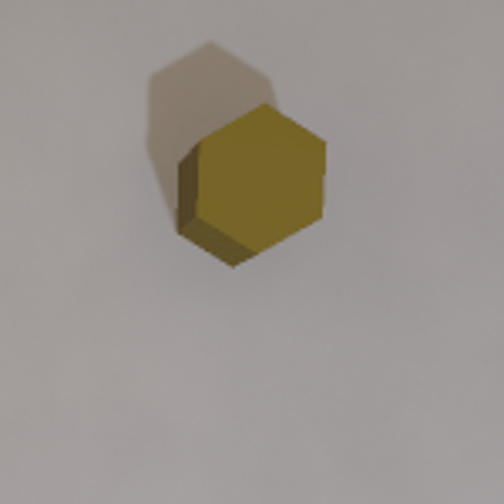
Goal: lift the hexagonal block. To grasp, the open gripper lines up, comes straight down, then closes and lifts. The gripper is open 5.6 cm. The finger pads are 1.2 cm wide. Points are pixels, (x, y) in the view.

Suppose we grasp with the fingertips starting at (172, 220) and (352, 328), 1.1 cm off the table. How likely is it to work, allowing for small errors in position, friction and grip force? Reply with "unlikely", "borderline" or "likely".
unlikely
